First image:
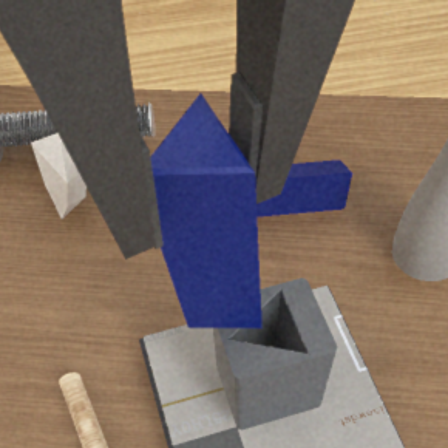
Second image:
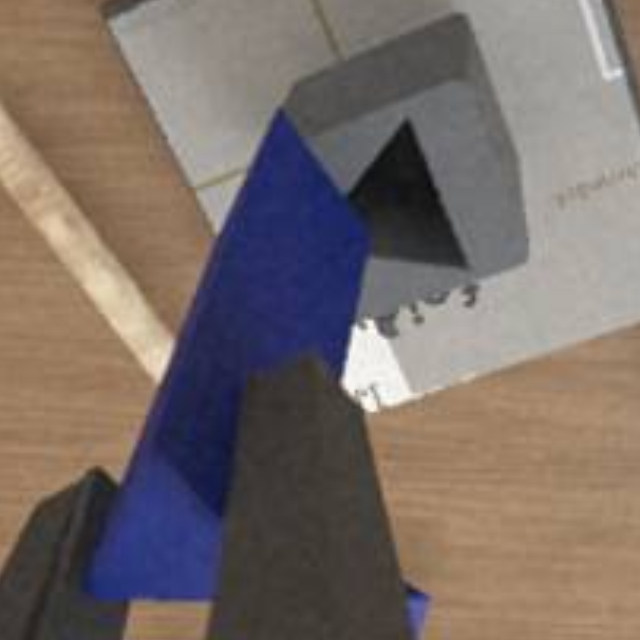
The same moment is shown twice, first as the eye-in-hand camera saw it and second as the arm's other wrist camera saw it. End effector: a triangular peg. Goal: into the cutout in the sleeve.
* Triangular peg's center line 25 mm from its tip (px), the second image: [261, 282]
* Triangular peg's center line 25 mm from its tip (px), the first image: [219, 271]

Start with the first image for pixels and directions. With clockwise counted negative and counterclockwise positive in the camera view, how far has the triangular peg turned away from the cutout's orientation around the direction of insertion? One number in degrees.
+10.1°

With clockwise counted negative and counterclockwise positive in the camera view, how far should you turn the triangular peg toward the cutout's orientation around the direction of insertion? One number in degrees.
-10.1°
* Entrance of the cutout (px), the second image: [393, 212]

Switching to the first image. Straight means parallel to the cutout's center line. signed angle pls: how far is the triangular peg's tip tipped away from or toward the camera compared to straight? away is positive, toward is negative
+7.5°

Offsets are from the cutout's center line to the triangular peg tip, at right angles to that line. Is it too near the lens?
No

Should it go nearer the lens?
Yes
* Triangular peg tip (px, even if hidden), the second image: [289, 191]
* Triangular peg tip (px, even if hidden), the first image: [226, 309]
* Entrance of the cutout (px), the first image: [272, 326]
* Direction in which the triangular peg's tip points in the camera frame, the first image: [0.10, 0.34, 0.94]
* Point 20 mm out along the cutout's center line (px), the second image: [386, 266]
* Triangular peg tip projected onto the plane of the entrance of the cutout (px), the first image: [226, 313]
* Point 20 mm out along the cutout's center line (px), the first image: [275, 289]
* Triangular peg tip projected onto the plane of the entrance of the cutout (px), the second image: [291, 186]

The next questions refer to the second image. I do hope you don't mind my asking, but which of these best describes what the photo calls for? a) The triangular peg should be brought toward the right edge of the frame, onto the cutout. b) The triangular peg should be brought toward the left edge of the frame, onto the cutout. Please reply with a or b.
a

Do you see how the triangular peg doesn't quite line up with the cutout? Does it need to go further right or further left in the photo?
It needs to go further right.
